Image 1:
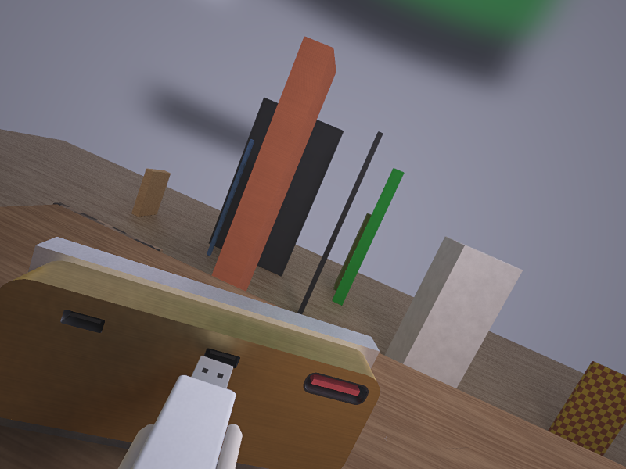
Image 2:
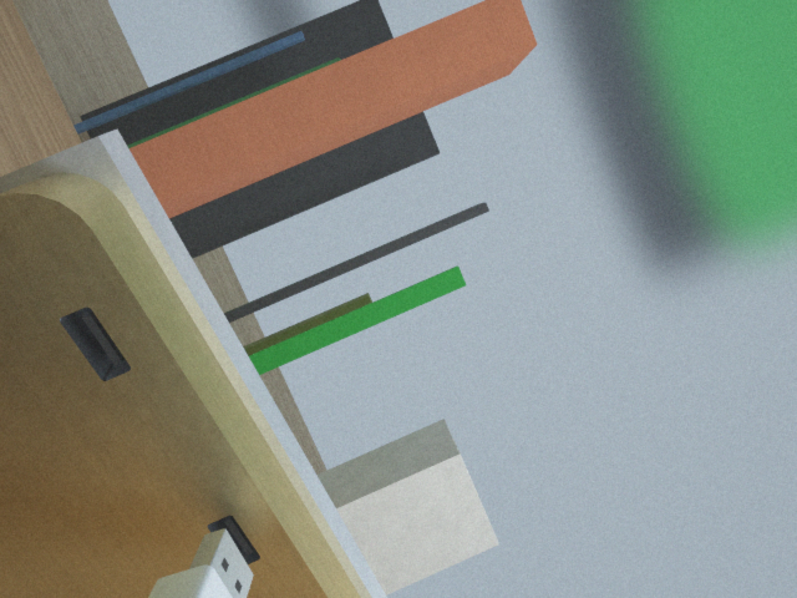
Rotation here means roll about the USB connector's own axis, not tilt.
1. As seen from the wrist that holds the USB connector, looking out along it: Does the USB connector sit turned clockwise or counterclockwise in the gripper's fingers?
Clockwise
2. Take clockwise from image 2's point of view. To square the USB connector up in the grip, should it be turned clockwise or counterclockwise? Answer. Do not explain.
Counterclockwise
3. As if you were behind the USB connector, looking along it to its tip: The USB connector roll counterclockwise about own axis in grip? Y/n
No
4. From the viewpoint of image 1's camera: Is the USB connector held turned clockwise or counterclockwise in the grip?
Clockwise
